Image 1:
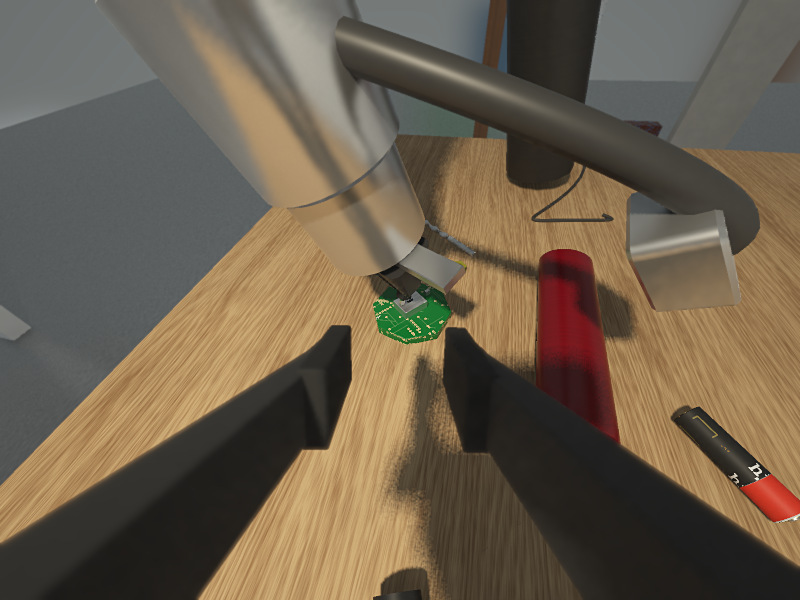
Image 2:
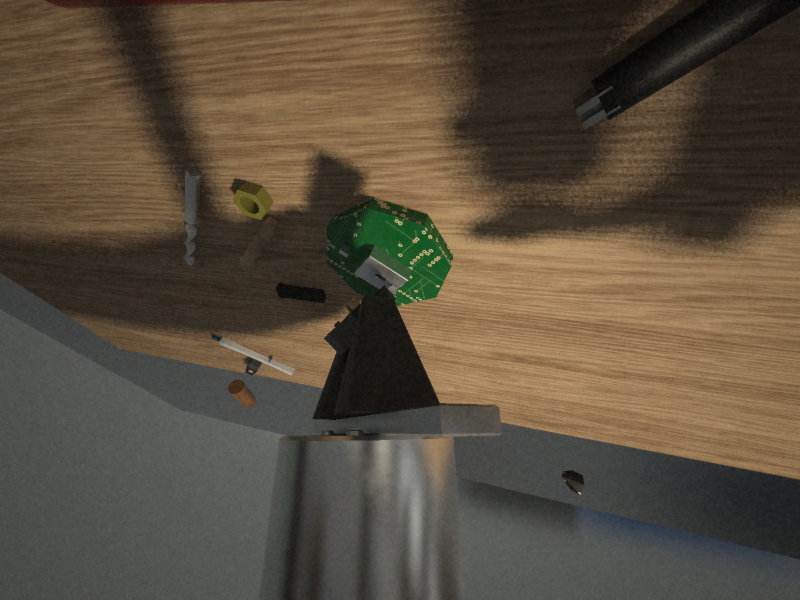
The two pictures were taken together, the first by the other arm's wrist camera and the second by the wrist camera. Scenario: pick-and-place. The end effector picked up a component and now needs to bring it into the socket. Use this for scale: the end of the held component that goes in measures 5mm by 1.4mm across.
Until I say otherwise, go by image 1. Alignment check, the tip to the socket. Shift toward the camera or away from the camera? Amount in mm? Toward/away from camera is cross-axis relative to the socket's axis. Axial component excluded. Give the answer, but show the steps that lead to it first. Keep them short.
Image 1: tip at x=402, y=304, socket at x=410, y=300
Image 2: tip at x=395, y=287, socket at x=380, y=277
Let g be the gap along the axis, d the offset away from image 1's camera, and s the offset to the right in image 1
s ≈ -5.9 mm
In image 1 it looks -3.0 mm out along the axis: 0.7 g + 0.72 d + 0.01 s = -3.0
In image 2 it looks 7.5 mm across the axis (right is positive): -0.79 d - 0.61 s = 7.5
Solving: g = 0.9 mm, d = -4.9 mm
Answer: 4.9 mm away
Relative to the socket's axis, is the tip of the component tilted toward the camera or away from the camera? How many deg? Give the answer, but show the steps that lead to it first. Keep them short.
If it were straight, the component would be seen about 43° from end-on
It's seen about 64° from end-on
Its tail end leans 64 - 43 = 21° away from the camera, so its tip points toward the camera
Answer: 21° toward
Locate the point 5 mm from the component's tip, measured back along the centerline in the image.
x=403, y=298
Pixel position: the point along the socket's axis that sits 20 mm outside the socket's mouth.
x=409, y=279
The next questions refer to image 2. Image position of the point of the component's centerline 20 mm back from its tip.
x=364, y=315
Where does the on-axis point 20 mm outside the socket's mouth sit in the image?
x=366, y=314
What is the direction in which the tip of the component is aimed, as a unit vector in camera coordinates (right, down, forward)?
[0.59, -0.59, 0.55]
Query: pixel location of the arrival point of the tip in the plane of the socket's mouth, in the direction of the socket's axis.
x=395, y=286
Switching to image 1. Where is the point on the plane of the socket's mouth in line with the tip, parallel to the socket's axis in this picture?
x=402, y=305
